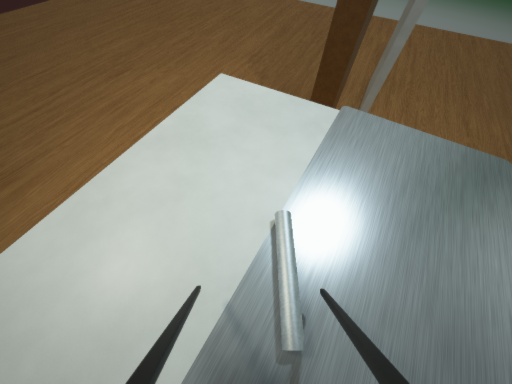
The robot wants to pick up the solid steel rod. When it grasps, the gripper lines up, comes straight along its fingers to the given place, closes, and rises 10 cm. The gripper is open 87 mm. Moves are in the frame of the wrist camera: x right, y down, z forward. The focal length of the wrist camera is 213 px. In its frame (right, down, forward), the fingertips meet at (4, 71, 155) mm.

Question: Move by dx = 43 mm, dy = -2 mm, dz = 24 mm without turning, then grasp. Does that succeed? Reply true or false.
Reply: true
